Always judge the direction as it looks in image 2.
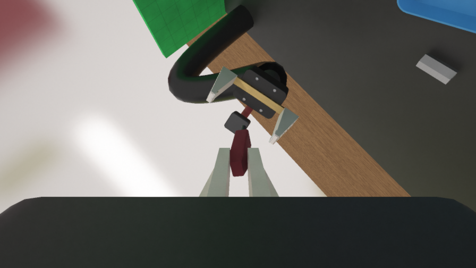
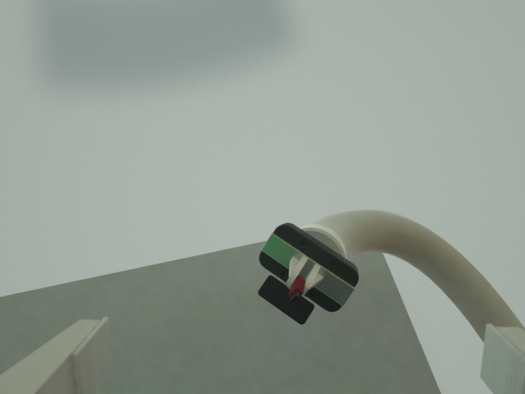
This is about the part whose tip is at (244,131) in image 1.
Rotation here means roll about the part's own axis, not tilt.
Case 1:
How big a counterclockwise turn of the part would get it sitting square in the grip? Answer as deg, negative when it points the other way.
11
